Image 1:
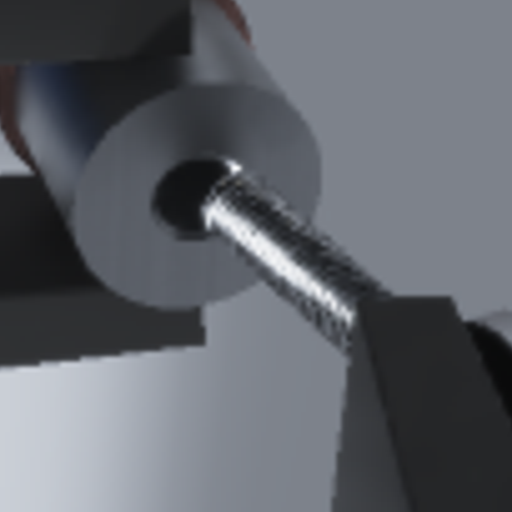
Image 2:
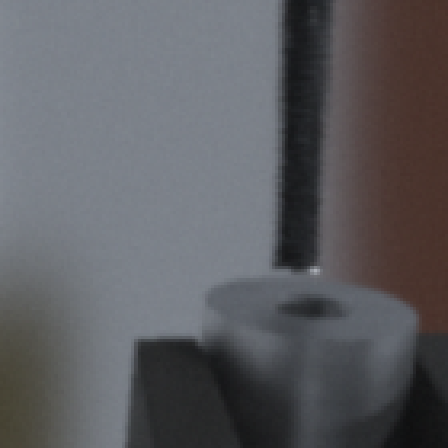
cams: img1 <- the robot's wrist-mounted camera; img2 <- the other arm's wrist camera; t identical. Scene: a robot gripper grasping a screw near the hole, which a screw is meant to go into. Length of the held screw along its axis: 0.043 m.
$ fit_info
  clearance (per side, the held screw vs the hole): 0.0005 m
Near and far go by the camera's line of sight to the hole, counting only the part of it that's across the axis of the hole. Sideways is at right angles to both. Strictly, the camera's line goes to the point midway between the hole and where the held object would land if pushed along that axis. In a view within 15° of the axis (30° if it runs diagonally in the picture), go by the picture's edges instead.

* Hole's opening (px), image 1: [199, 198]
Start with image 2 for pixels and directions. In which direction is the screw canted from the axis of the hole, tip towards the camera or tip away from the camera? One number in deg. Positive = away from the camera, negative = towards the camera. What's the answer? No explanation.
-11.8
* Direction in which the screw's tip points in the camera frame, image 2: [-0.04, 1.00, 0.03]
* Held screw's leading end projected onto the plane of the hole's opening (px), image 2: [293, 300]
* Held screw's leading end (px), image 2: [296, 271]
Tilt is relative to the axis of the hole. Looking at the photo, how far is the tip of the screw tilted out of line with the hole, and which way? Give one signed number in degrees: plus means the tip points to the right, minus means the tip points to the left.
2.7°
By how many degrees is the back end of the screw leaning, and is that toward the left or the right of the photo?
2.7°, toward the left.
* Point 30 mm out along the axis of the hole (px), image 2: [337, 14]
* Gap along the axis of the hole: 3.2 mm
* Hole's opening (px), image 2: [309, 306]
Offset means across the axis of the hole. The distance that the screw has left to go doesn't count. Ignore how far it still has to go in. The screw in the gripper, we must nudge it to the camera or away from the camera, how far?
To the camera, 1.4 mm.
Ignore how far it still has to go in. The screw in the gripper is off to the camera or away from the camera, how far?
Away from the camera, 1.4 mm.
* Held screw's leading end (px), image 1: [233, 201]
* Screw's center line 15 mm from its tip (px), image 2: [302, 127]
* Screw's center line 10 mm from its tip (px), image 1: [299, 261]
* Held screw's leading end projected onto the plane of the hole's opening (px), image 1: [220, 182]
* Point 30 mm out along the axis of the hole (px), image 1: [330, 409]
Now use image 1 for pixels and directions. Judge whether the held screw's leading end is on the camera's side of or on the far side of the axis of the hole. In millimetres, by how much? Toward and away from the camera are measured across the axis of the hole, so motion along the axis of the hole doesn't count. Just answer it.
Camera's side, 0.2 mm
